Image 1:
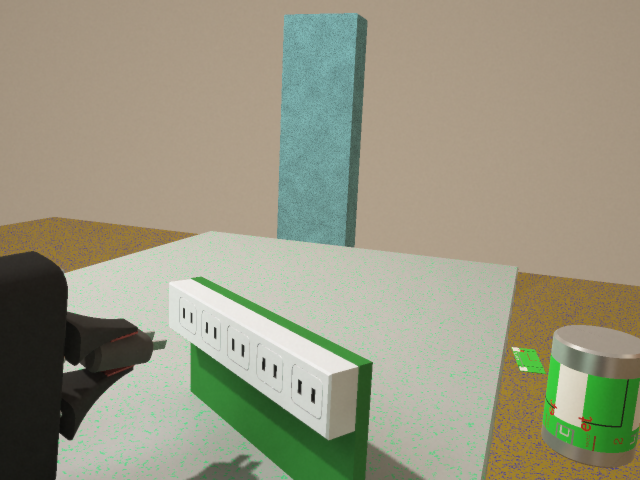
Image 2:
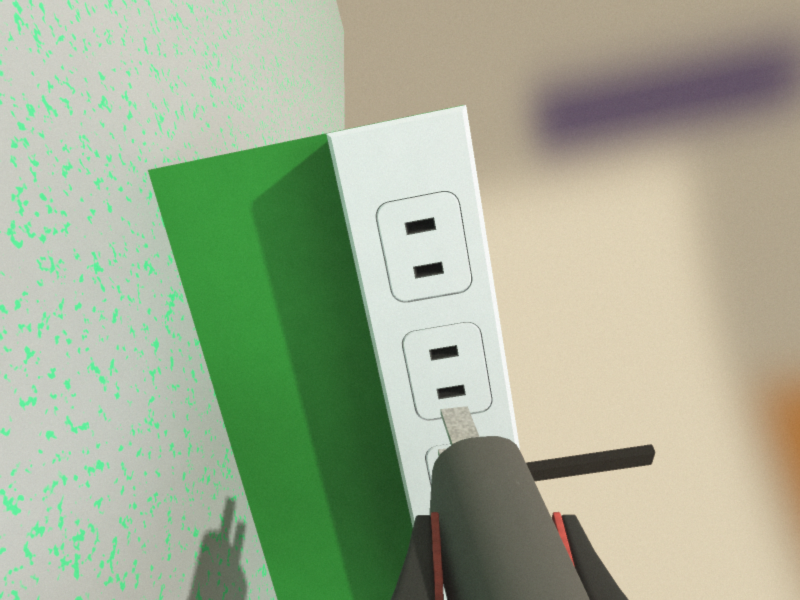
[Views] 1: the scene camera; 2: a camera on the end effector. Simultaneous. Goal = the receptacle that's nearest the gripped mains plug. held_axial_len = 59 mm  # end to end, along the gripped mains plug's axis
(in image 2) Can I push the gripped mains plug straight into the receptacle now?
Not yet. Tilt the gripped mains plug's tail end 10° to the left and 17° toward the viewer, pivoting on its tip. Turn it 11° anticlockwise, as seen from its tail end. Shift the gripped mains plug 1.3 mm away from the viewer. Then push it straight in.
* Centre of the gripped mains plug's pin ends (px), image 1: [159, 339]
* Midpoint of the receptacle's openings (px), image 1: [211, 330]
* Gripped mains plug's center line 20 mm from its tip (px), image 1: [135, 343]
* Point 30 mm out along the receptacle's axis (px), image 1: [170, 338]
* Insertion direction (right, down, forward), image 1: [0.79, -0.08, 0.60]
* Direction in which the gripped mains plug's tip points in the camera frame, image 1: [0.56, 0.02, 0.83]
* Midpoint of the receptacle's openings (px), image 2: [447, 372]
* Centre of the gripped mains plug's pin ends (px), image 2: [451, 429]
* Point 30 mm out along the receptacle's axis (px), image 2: [451, 420]
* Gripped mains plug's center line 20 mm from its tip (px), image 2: [475, 497]
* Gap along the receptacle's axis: 37.2 mm
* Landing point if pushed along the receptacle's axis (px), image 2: [446, 368]
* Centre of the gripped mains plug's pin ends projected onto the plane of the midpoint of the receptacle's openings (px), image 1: [210, 330]
